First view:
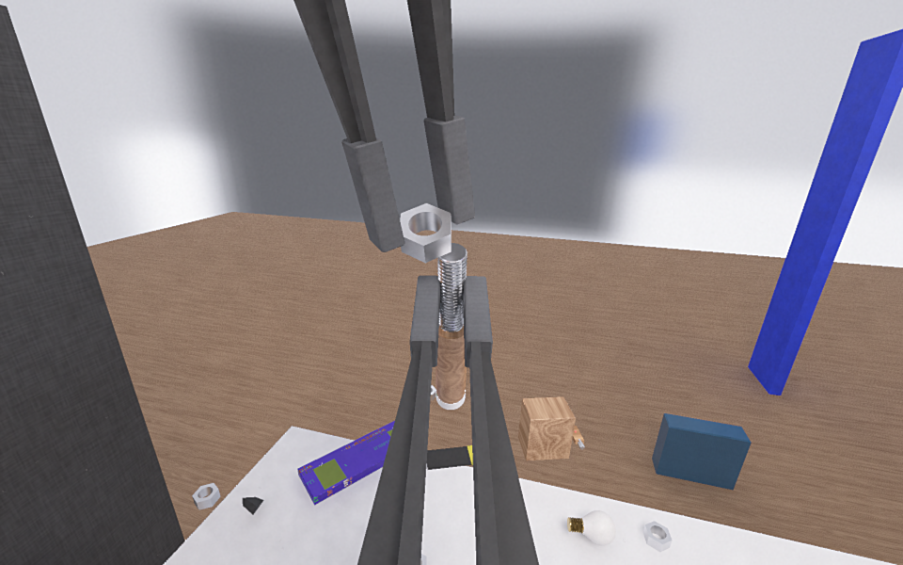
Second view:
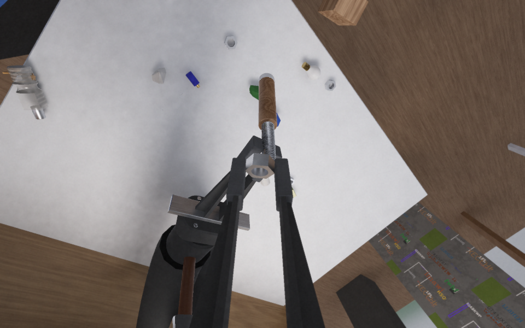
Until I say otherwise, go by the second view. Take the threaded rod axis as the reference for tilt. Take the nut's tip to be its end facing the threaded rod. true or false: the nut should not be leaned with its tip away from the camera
false
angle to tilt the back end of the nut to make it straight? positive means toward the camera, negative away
+6°
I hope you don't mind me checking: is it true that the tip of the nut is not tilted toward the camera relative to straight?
No
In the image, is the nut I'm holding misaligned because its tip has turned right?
Yes
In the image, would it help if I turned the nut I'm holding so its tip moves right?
No
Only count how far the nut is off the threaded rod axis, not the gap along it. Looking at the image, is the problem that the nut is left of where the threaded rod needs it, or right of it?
It's left of it.
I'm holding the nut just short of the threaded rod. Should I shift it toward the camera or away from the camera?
I should shift it away from the camera.
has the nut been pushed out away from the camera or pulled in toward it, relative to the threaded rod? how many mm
pulled in toward the camera, 9.1 mm
